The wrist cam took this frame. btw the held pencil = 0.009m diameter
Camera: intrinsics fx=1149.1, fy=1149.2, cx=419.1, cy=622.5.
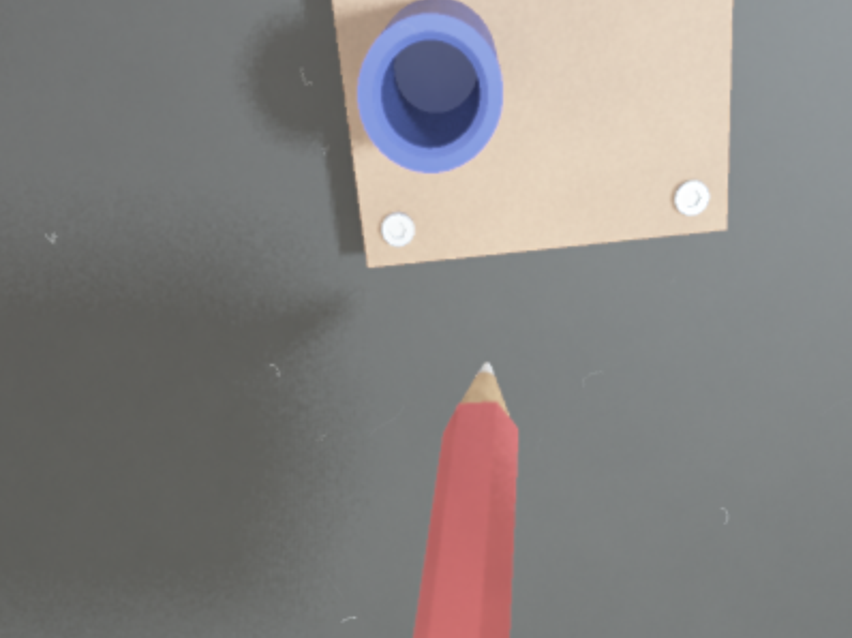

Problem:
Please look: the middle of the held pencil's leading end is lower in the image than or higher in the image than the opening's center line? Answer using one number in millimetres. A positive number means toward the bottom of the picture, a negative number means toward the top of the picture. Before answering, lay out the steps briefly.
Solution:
Leading end at (486, 365), opening at (430, 96)
Gap along the axis ≈ 2.6 mm
Pushed straight in, it lands at (486, 359)
Its miss has a component of 261.8 px toward the bottom of the picture
Scale that way ≈ 8.17 px/mm
Offset = 261.8 / 8.17 = 32.0 mm
=> 32.0
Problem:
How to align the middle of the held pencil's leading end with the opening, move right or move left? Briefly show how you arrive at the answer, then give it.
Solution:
Leading end at (486, 365), opening at (430, 96)
Gap along the axis ≈ 2.6 mm
Pushed straight in, it lands at (486, 359)
Its miss has a component of 60.6 px right
Scale that way ≈ 7.94 px/mm
Offset = 60.6 / 7.94 = 7.6 mm
=> left
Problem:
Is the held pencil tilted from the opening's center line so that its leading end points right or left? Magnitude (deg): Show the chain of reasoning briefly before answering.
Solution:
Leading end at (486, 365)
50 mm back along its center line: (465, 595)
If it were straight, that would be at (494, 542)
The difference has a component of 27.9 px left
At about 10.45 px/mm, that's 27.9 / 10.45 = 2.7 mm
Its rear end leans asin(2.7 / 50) = 3° that way, so its leading end points right
=> 3 degrees right
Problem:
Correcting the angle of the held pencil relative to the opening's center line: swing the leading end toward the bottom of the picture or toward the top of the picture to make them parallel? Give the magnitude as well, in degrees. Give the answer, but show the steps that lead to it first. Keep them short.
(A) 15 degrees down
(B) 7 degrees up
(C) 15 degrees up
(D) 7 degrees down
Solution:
Leading end at (486, 365)
50 mm back along its center line: (465, 595)
If it were straight, that would be at (494, 542)
The difference has a component of 55.8 px toward the bottom of the picture
At about 9.15 px/mm, that's 55.8 / 9.15 = 6.1 mm
Its rear end leans asin(6.1 / 50) = 7° that way, so its leading end points toward the top of the picture
=> D
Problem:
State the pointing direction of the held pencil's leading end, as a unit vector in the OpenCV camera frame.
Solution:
[0.09, -0.62, 0.78]
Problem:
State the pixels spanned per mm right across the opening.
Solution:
8.4
